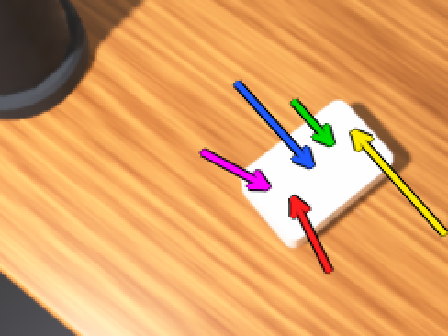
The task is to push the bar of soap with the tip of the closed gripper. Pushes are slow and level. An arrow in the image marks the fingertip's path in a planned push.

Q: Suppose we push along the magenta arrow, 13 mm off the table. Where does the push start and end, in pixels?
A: From (203, 152) to (266, 186)

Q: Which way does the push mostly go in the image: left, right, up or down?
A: right

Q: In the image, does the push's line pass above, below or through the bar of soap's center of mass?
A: Below it

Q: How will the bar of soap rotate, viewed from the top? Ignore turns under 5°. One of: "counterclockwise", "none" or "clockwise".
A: counterclockwise
